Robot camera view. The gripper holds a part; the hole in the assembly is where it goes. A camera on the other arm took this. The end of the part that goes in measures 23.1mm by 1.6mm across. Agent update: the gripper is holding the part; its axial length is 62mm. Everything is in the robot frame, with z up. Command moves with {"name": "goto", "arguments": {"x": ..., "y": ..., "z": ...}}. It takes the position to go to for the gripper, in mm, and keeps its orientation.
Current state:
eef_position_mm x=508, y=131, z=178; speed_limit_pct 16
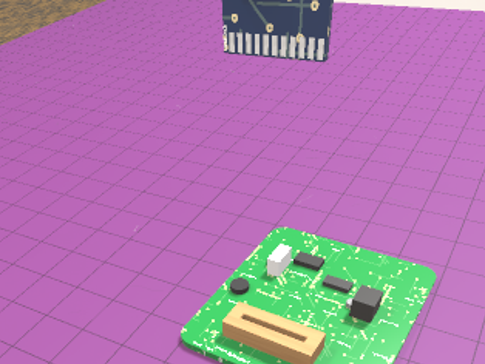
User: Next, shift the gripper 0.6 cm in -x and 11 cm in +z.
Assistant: {"name": "goto", "arguments": {"x": 502, "y": 131, "z": 288}}
